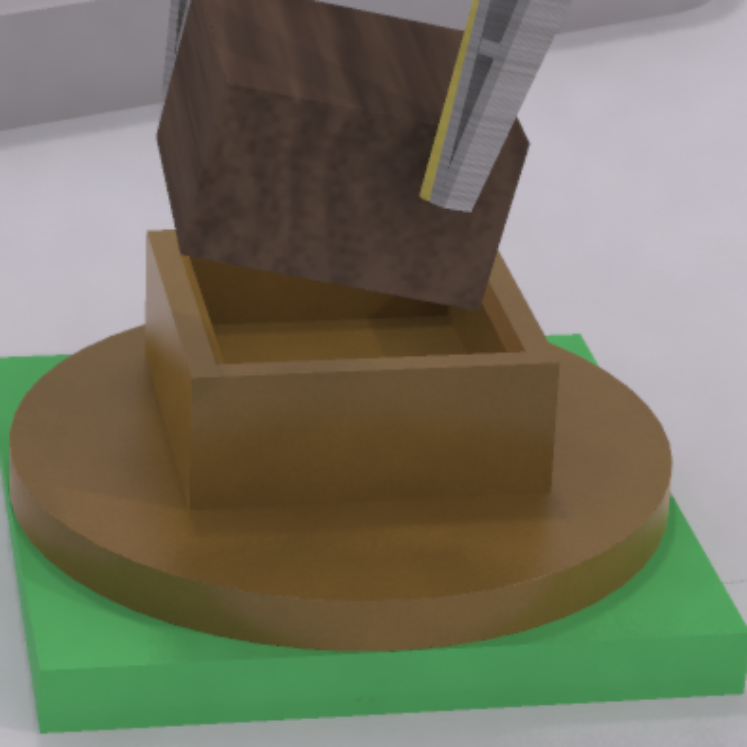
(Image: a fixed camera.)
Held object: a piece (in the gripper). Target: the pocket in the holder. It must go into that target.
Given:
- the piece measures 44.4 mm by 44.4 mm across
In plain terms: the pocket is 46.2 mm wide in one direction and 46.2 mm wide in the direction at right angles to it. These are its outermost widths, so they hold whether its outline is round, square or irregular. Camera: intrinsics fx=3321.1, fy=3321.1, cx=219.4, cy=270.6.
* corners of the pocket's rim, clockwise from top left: [188, 243], [452, 234], [511, 347], [226, 358]

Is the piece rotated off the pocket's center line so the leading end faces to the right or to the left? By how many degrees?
13 degrees left

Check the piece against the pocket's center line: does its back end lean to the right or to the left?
right

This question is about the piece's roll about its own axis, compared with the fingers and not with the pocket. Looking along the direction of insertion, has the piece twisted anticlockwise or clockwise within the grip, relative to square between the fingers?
clockwise

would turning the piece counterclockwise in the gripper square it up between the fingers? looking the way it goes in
yes
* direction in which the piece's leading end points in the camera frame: [-0.24, 0.89, 0.38]
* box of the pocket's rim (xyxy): [188, 234, 511, 358]
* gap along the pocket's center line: 33.3 mm

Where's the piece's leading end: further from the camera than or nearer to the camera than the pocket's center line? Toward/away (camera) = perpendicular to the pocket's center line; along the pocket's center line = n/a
nearer

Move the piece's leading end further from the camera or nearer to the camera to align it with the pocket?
further
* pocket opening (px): [344, 293]

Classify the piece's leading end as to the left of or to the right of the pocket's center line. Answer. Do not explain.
left

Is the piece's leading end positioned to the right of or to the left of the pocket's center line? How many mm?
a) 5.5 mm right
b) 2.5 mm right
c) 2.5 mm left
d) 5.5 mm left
d

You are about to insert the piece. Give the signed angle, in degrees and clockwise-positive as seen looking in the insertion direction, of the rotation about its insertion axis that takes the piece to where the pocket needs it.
-2°
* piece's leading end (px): [312, 221]
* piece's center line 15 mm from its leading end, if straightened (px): [315, 127]

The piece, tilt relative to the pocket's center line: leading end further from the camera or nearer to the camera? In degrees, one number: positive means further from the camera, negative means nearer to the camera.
-1

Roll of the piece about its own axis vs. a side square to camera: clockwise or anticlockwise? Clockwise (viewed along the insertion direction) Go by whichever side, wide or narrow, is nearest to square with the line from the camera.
anticlockwise
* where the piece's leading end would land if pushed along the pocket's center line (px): [304, 421]
